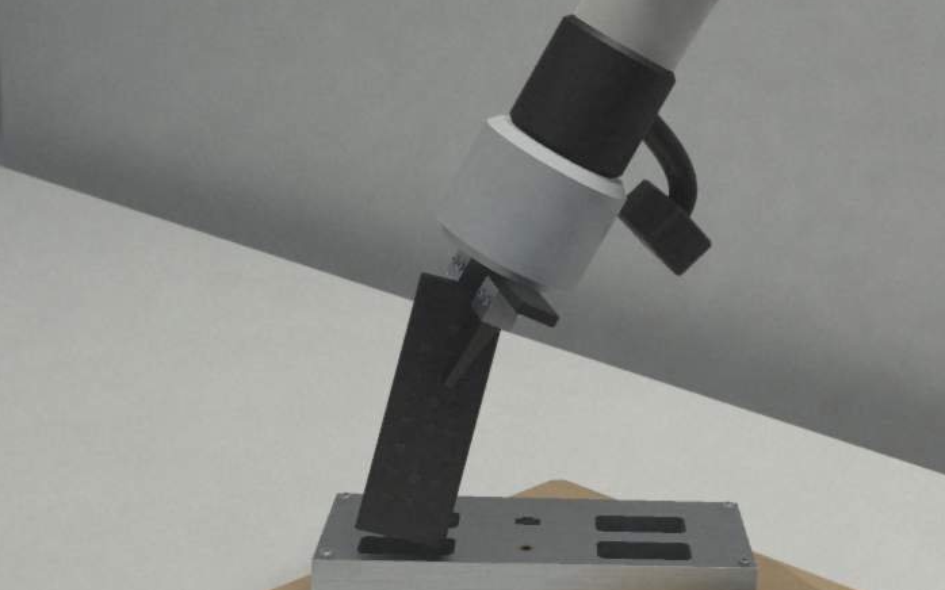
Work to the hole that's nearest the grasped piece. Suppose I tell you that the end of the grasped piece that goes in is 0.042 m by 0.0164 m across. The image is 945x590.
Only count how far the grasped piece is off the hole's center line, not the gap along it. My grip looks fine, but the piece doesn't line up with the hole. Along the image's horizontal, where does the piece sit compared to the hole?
To the left of it.
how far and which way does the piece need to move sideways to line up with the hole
3.3 mm right
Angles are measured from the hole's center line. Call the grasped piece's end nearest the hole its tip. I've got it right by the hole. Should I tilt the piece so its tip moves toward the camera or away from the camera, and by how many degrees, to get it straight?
Tip away from the camera, 7°
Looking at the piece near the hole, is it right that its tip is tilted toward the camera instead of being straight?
Yes
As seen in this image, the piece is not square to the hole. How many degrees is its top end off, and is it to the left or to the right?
13 degrees, to the right
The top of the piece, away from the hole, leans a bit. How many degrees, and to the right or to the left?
13° to the right
